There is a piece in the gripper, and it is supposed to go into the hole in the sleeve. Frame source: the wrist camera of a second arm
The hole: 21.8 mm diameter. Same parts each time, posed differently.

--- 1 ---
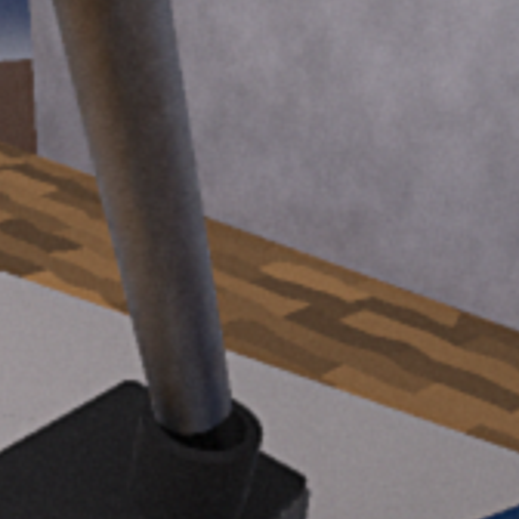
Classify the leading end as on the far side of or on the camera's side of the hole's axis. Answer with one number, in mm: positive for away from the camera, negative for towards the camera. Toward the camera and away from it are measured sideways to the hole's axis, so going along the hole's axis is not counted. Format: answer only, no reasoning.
-3.6
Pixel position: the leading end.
[193, 404]
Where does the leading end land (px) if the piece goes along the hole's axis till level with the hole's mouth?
[187, 428]

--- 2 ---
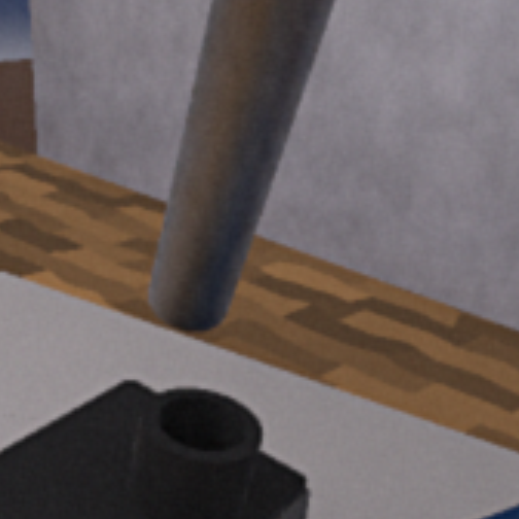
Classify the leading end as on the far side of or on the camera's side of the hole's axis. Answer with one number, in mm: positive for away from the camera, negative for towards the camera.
4.2
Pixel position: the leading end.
[188, 299]
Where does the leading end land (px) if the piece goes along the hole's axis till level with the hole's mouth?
[168, 405]

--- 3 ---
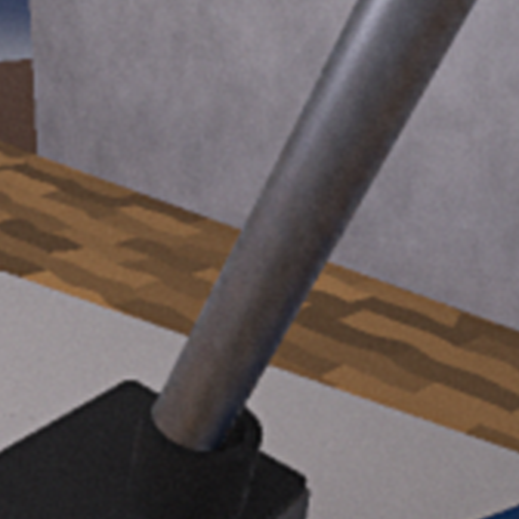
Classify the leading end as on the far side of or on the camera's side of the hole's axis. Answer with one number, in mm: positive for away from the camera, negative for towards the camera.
-5.6
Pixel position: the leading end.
[188, 425]
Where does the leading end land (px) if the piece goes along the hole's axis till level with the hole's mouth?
[186, 433]
